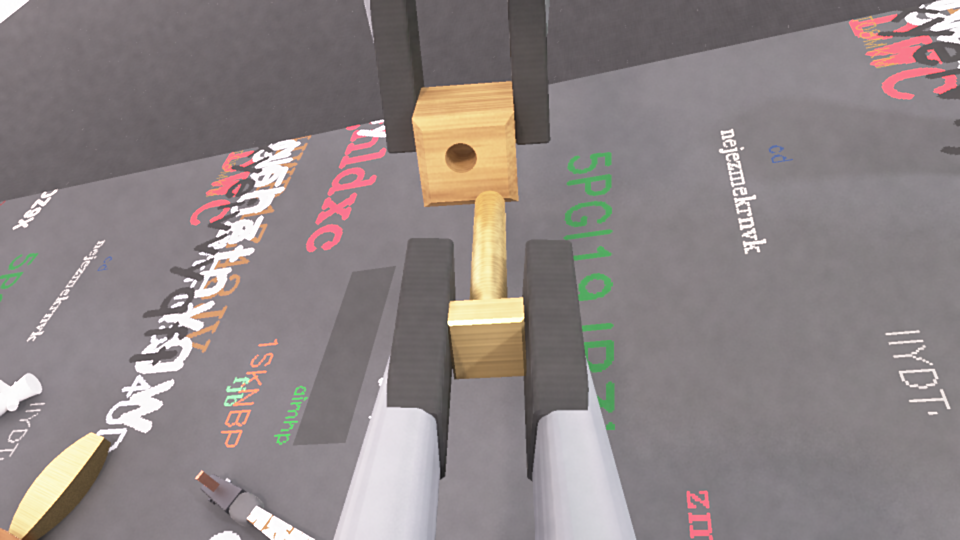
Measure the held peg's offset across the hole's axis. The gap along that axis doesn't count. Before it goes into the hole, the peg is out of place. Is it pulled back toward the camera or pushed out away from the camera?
Pushed out
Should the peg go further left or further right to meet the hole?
left
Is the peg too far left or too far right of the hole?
right
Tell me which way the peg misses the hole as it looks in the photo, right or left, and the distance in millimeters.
Right, 7 millimeters
